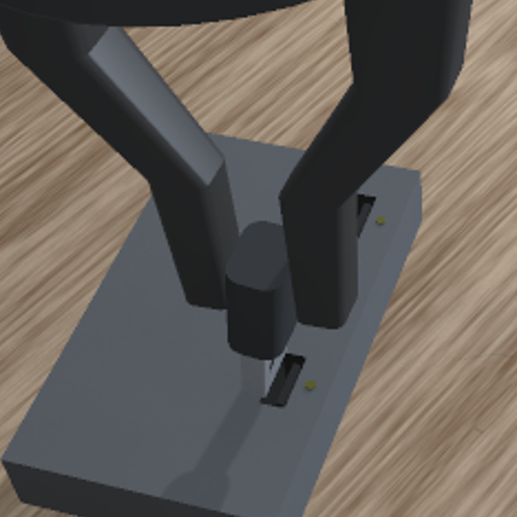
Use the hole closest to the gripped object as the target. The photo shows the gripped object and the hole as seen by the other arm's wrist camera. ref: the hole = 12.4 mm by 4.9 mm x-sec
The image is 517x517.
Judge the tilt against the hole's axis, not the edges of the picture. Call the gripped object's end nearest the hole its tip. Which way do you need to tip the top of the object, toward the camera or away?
away
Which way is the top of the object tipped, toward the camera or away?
toward
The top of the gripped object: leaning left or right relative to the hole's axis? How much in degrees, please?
6.2° right
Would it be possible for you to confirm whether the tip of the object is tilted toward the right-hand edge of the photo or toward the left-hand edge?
It is tilted toward the left-hand edge.
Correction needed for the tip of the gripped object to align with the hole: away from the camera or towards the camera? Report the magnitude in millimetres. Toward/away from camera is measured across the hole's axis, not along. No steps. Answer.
1 mm towards
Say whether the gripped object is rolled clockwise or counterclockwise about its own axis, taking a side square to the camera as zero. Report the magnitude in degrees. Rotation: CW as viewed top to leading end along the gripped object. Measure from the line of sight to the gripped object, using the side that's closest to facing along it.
20.2° clockwise
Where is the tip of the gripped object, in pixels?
(264, 370)
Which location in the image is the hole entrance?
(283, 379)
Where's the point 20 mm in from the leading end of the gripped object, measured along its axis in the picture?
(264, 297)
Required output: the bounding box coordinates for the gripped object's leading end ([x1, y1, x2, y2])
[241, 342, 287, 398]
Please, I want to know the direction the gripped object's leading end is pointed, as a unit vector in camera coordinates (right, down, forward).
[-0.08, 0.56, 0.83]
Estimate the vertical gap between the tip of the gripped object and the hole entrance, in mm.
2
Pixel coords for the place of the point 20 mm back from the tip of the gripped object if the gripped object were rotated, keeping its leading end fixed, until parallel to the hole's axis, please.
(250, 295)
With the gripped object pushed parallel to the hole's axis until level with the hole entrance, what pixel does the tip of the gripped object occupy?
(265, 377)
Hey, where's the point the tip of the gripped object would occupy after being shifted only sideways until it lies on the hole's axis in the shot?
(282, 372)
